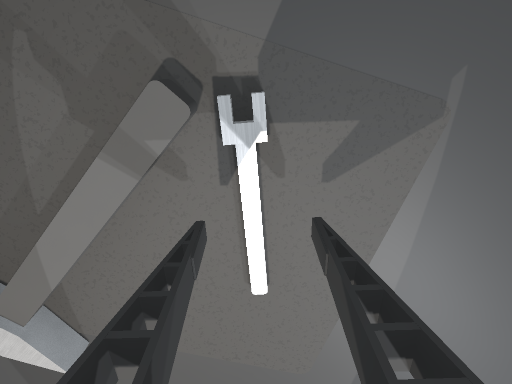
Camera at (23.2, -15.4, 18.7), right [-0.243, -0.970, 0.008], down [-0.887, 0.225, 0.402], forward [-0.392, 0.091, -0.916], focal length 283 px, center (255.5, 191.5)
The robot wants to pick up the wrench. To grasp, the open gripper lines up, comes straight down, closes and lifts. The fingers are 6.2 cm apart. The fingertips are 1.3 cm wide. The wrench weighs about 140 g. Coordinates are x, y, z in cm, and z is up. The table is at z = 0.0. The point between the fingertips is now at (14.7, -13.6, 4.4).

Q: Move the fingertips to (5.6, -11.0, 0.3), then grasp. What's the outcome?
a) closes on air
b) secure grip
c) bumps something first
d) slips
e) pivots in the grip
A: a

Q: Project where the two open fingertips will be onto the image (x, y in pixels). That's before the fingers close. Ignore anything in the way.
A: (217, 301) and (290, 299)
